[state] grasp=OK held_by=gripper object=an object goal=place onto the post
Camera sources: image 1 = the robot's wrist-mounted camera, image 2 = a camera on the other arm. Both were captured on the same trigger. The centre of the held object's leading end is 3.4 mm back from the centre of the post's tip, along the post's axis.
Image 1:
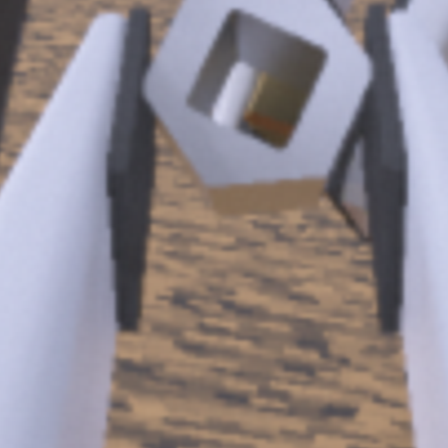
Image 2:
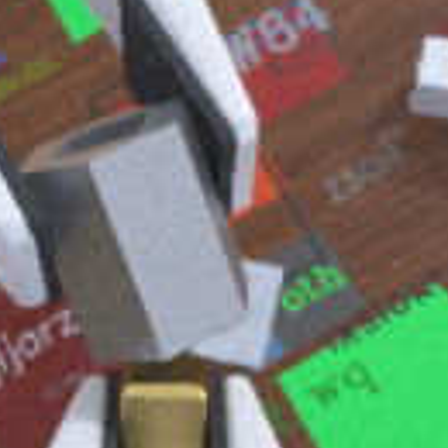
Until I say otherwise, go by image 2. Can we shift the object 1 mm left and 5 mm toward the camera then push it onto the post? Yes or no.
No. Tilt the object's rear end 19.8° right, pivoting on its leading end. Roll it 2.3° counterclockwise, as seen from its rear end. Then make that move, and slide it straight on.
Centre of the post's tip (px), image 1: (294, 89)
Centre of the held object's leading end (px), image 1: (259, 123)
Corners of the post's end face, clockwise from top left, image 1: (276, 44), (341, 65), (313, 135), (248, 112)
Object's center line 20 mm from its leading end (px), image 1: (258, 84)
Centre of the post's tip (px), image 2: (165, 369)
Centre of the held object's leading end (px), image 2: (173, 322)
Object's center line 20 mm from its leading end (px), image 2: (111, 161)
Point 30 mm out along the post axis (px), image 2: (165, 100)
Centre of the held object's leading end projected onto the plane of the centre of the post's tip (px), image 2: (173, 349)
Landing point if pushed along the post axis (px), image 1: (269, 133)
